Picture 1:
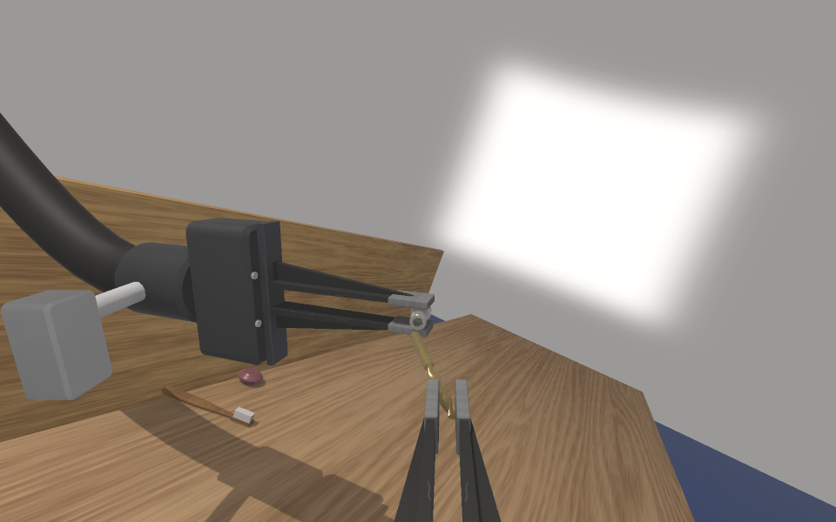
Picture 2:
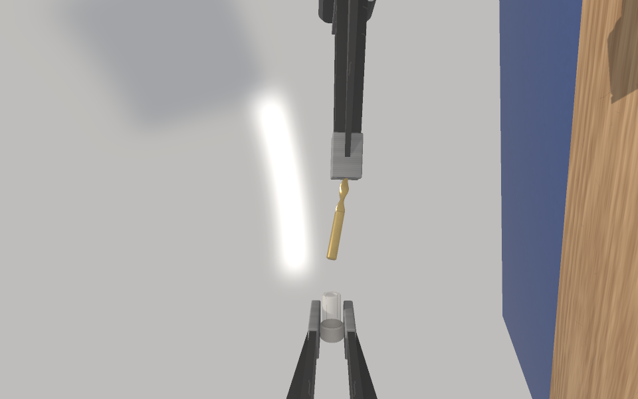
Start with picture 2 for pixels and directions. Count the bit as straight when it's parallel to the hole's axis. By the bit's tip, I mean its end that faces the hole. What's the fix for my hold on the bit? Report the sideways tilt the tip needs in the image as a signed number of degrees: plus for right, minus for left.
11°
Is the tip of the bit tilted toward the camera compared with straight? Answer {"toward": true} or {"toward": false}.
{"toward": true}
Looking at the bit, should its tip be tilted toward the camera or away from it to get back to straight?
away
